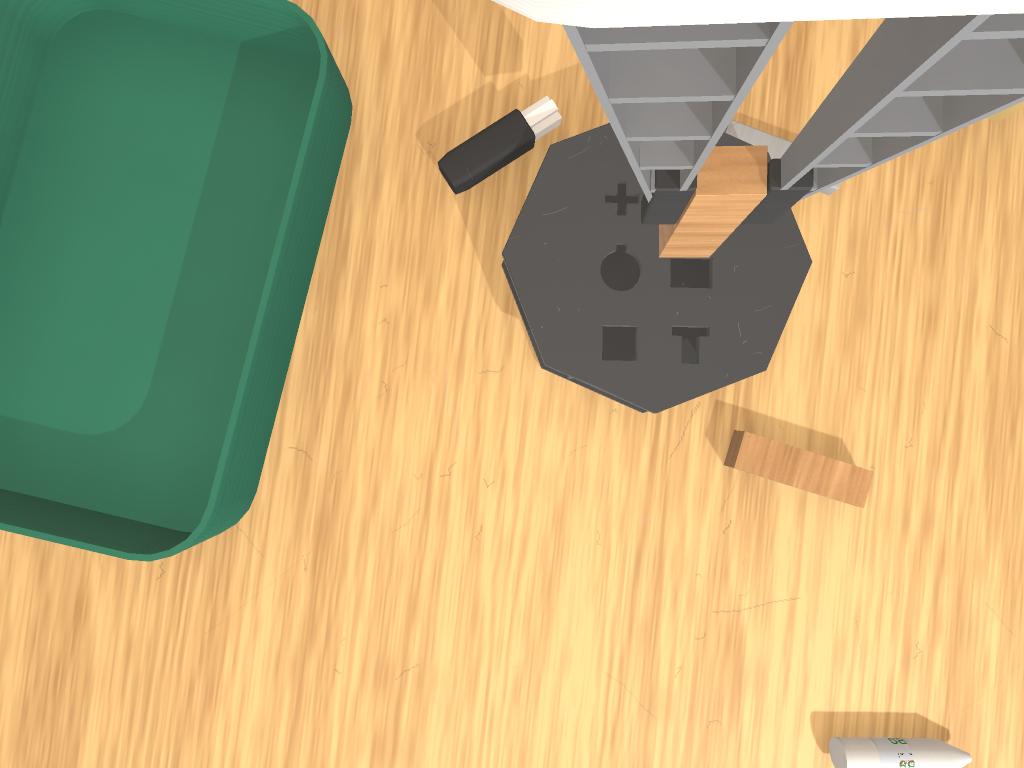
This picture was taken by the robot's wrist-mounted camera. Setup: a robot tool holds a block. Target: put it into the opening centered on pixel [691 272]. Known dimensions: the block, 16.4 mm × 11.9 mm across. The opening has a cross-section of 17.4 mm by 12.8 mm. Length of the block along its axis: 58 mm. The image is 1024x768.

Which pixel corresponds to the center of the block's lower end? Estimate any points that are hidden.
[684, 239]

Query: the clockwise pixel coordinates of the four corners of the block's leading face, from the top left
[659, 222], [709, 222], [709, 257], [658, 257]

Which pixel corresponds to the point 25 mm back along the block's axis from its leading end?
[700, 215]

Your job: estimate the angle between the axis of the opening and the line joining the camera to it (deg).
21

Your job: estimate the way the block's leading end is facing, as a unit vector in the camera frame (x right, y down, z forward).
[0.09, 0.04, 0.99]

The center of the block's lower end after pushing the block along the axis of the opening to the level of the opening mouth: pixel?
[650, 269]

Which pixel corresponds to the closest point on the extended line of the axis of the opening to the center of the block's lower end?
[734, 243]

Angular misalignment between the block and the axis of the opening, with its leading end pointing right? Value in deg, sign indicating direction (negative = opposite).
7

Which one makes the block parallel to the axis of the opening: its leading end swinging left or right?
left

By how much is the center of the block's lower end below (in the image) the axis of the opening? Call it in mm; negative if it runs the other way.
-1.0

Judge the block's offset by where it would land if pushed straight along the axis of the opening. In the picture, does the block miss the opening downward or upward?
It misses upward in the picture.

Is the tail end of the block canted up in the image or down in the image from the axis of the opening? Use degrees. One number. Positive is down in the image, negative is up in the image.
-1
